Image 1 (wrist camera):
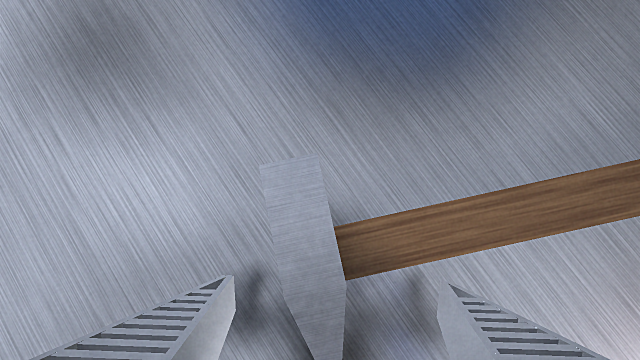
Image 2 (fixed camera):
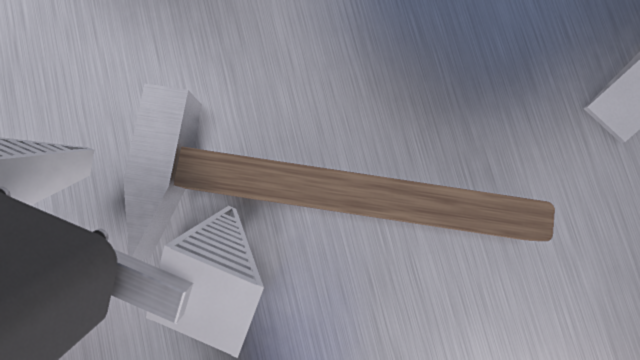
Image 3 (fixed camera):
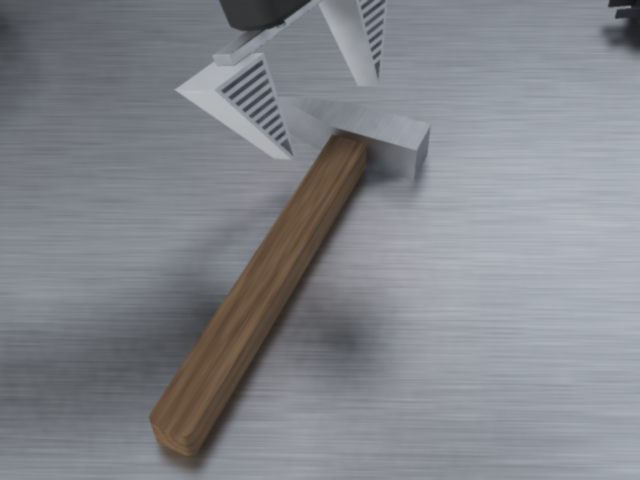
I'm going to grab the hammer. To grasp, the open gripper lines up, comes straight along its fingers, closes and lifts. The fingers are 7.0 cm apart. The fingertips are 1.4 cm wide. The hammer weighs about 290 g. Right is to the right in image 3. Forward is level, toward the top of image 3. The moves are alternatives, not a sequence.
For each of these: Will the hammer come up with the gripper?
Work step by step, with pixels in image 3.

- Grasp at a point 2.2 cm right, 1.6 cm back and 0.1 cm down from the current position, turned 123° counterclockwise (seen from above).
Open fingertips: (305, 136) and (439, 142)
Their height above the table: 2.1 cm
Way in: clear.
The fingers overlap it by 0.3 cm from their tips.
They meet a corner or a slope.
That's too steep for friction to hold.
Answer: No

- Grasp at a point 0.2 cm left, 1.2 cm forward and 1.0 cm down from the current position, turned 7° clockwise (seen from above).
Open fingertips: (279, 149) and (369, 89)
Their height above the table: 1.3 cm
Way in: clear.
The fingers overlap it by 1.3 cm from their tips.
Width at the pads: 2.2 cm
Once gripped, the pads press on it about 15° from head-on.
Weight: about 290 g
Center of mass: (352, 151)
The pads can hold that.
Answer: Yes

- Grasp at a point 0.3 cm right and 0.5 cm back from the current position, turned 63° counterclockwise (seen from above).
Open fingertips: (307, 88) and (365, 167)
Their height above the table: 2.2 cm
Way in: clear.
The fingers overlap it by 0.3 cm from their tips.
They meet a corner or a slope.
That's too steep for friction to hold.
Answer: No
